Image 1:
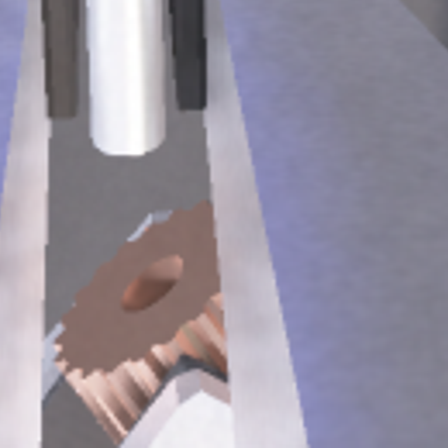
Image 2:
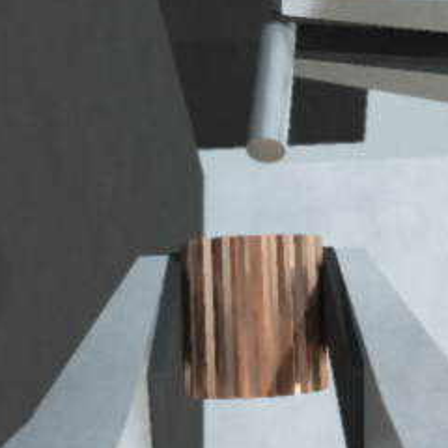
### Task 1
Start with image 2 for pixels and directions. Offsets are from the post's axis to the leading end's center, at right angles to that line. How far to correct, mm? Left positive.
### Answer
-0.8 mm
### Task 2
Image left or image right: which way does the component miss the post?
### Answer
Image left
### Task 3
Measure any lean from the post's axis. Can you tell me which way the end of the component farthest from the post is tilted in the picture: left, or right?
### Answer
Right
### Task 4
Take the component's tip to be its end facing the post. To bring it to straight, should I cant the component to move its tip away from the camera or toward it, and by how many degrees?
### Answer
Tip away from the camera, 31°
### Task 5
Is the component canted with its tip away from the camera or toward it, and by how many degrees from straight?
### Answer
Tip toward the camera, 31°
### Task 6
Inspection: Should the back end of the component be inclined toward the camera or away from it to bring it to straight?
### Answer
The back end should be inclined 31° toward the camera.
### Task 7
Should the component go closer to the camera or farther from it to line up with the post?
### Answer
Closer
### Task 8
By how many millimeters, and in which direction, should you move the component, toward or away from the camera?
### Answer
1.7 mm toward the camera
